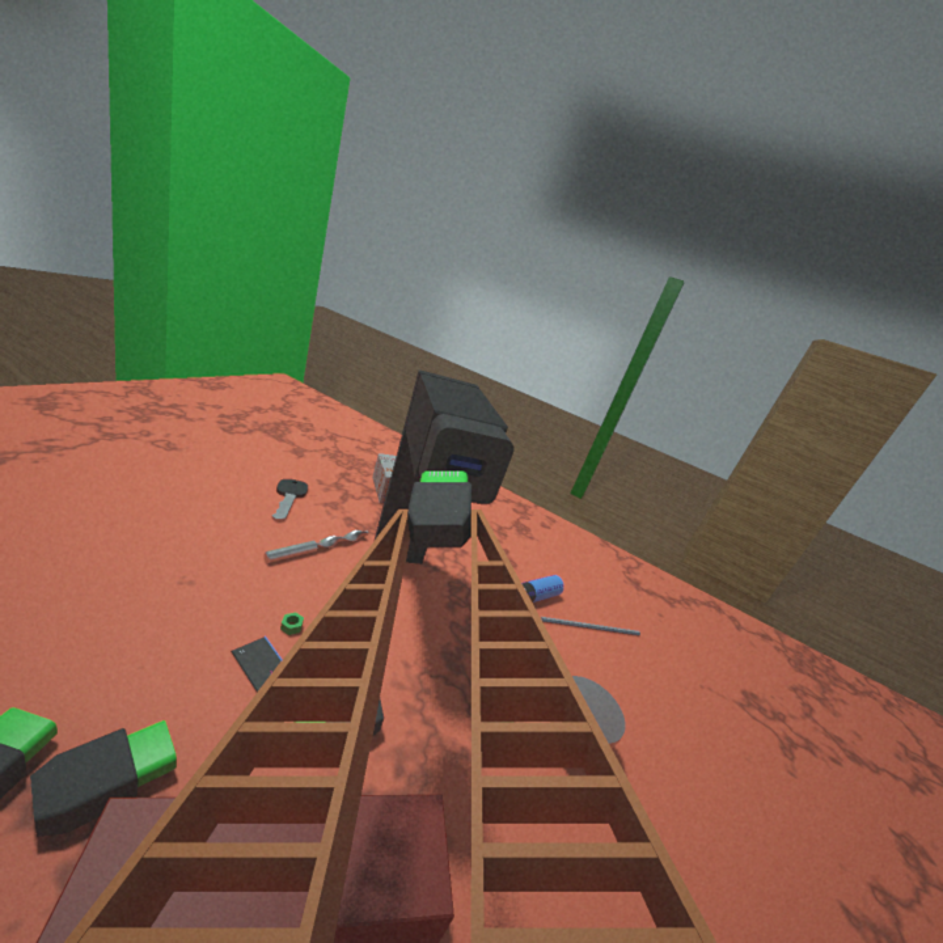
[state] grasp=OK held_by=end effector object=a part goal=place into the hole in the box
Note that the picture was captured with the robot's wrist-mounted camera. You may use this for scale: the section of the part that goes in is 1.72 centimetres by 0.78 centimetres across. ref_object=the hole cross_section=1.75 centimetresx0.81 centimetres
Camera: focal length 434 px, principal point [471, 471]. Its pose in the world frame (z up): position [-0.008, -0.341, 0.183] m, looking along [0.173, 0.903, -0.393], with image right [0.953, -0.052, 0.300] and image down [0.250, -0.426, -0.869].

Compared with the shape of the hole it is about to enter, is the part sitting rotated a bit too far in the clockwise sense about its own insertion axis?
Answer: No

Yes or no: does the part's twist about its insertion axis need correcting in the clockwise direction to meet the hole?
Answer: Yes

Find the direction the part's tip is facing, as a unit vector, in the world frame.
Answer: [0.03, 1.00, 0.09]

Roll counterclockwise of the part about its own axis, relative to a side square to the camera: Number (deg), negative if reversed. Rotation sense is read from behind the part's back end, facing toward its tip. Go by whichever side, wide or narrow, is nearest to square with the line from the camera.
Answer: 7

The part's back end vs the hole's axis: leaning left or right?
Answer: left

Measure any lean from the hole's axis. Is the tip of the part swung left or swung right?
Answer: It's swung right.

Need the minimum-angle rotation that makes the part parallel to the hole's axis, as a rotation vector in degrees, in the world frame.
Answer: [-5, -1, 11]

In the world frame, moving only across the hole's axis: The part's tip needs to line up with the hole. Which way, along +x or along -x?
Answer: +x

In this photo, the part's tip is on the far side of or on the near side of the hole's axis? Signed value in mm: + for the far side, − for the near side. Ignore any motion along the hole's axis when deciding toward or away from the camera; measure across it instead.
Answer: -7.1

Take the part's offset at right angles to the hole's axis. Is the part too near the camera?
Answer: Yes

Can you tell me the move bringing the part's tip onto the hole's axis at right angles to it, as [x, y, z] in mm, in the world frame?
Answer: [12.2, 2.0, 0.0]
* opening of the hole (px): [466, 465]
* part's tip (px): [444, 479]
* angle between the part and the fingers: 0 deg
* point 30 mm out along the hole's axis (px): [482, 502]
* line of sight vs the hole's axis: 29 deg
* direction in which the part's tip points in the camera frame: [0.00, -0.49, 0.87]
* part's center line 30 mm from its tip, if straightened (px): [458, 524]
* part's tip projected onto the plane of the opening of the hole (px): [438, 460]
